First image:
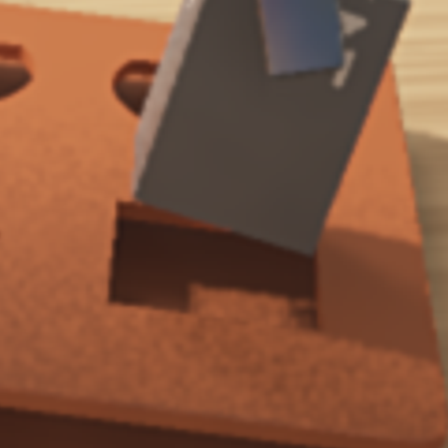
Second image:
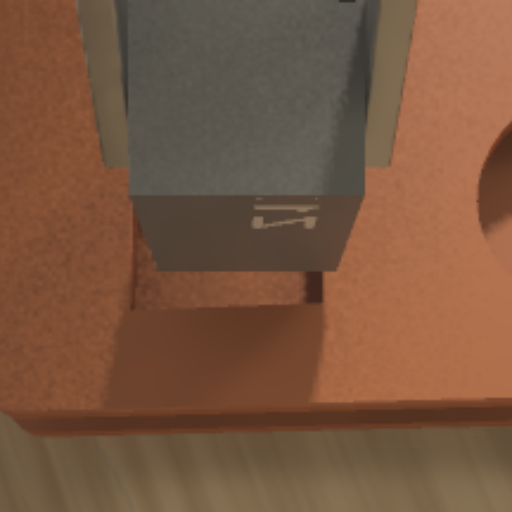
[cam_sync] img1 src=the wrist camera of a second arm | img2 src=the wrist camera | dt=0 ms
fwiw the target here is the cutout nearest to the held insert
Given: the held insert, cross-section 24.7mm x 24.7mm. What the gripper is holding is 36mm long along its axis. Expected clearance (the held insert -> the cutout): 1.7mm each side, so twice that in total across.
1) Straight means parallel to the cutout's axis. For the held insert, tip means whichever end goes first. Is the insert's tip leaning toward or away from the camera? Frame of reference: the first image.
It's leaning toward the camera.
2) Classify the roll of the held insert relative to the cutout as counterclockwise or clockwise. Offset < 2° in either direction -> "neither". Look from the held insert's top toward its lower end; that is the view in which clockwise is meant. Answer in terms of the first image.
neither
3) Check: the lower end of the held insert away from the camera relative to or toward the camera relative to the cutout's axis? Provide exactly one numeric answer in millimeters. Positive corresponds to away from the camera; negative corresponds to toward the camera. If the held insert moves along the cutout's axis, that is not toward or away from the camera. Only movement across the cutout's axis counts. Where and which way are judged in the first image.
3.9
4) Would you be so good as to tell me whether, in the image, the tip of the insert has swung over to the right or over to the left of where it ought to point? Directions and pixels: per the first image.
It has swung 11° over to the left.
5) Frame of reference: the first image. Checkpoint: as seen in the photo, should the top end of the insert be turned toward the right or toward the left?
left
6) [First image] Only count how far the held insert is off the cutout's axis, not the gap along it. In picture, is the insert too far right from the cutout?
No
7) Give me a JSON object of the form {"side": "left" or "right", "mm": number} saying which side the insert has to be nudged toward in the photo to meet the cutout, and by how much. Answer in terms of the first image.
{"side": "right", "mm": 0.8}
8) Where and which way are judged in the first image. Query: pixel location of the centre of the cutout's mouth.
[215, 262]
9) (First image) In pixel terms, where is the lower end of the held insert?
[220, 192]
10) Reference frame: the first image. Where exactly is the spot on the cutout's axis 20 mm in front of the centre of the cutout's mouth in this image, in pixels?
[236, 131]
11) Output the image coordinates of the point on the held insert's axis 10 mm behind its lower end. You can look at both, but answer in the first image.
[245, 126]
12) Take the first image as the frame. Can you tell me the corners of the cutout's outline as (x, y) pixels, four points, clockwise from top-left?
[116, 200], [315, 224], [323, 330], [106, 303]
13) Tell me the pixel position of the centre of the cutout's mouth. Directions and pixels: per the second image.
[227, 214]
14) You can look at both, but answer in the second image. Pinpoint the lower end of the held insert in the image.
[247, 180]
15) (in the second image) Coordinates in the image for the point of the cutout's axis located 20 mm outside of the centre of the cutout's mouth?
[205, 140]
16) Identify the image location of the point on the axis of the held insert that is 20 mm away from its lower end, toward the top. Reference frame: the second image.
[247, 128]
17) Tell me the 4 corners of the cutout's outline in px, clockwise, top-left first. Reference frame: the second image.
[135, 129], [323, 118], [323, 302], [130, 310]
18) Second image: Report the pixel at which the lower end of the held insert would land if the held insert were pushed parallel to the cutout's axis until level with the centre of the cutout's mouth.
[254, 209]
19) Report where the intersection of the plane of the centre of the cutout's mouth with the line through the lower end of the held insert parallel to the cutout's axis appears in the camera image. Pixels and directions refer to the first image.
[212, 247]
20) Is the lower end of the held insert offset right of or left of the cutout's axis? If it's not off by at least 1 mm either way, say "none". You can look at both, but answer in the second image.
right
